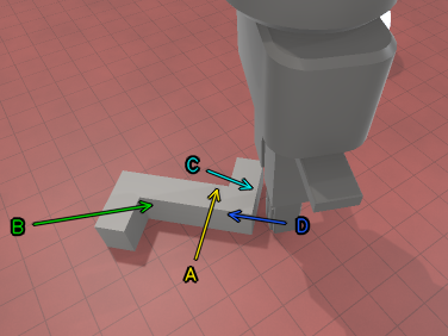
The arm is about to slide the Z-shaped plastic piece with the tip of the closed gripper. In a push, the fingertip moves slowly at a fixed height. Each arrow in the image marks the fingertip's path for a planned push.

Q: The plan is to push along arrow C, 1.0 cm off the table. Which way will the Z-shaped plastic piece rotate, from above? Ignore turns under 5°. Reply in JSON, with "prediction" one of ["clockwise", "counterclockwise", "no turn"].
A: {"prediction": "clockwise"}

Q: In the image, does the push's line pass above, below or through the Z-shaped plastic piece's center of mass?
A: Above it

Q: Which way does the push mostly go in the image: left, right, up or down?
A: right

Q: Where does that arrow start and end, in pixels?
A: From (207, 170) to (250, 187)
